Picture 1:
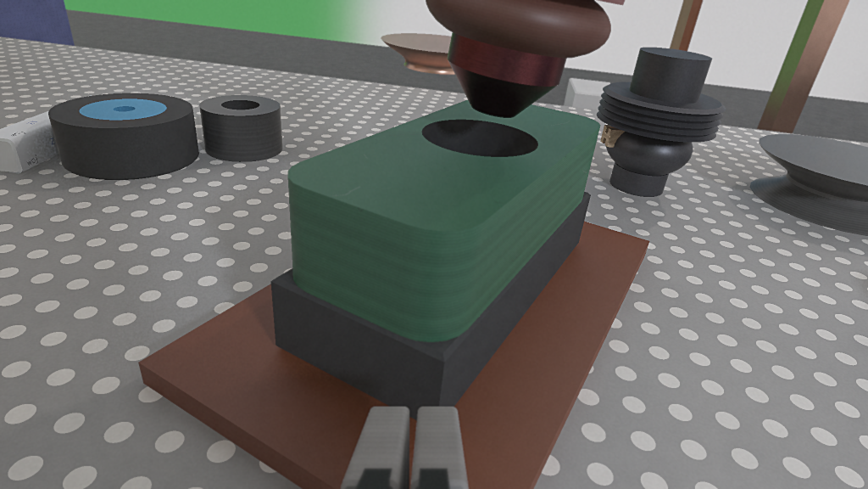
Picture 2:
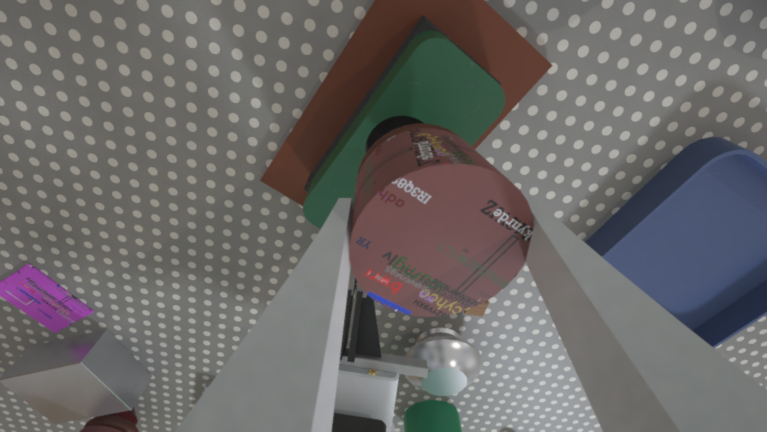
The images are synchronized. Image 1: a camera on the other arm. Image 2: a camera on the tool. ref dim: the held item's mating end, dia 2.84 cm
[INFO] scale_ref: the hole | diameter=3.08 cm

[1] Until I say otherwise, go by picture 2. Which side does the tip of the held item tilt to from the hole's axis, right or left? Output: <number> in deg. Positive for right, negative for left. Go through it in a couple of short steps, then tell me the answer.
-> Tip at (407, 157)
50 mm back along its center line: (432, 222)
If it were straight, that would be at (415, 222)
The difference has a component of 16.7 px right
At about 3.31 px/mm, that's 16.7 / 3.31 = 5.0 mm
Its rear end leans asin(5.0 / 50) = 6° that way, so its tip points left
Final answer: -6
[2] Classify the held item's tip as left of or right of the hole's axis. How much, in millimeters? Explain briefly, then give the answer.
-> Tip at (407, 157), hole at (401, 151)
Gap along the axis ≈ 7.0 mm
Pushed straight in, it lands at (407, 151)
Its miss has a component of 5.9 px right
Scale that way ≈ 2.34 px/mm
Offset = 5.9 / 2.34 = 2.5 mm
Final answer: Right, 2.5 mm
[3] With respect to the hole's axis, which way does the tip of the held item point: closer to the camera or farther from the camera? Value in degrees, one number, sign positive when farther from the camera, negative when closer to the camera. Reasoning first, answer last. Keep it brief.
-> Tip at (407, 157)
50 mm back along its center line: (432, 222)
If it were straight, that would be at (415, 222)
The difference has a component of 2.3 px farther from the camera
At about 2.77 px/mm, that's 2.3 / 2.77 = 0.8 mm
Its rear end leans asin(0.8 / 50) = 1° that way, so its tip points closer to the camera
Final answer: -1
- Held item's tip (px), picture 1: (493, 110)
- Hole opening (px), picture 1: (479, 136)
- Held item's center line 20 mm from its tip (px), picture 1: (513, 28)
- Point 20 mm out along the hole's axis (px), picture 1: (490, 57)
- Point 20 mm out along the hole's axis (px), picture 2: (402, 170)
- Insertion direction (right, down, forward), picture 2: [0.01, -0.52, 0.85]
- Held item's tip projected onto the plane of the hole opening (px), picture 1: (489, 137)
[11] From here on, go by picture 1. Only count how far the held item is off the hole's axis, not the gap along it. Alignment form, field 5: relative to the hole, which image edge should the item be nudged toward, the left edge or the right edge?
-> Left edge
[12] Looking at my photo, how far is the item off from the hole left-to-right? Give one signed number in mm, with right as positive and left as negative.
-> +2.5 mm
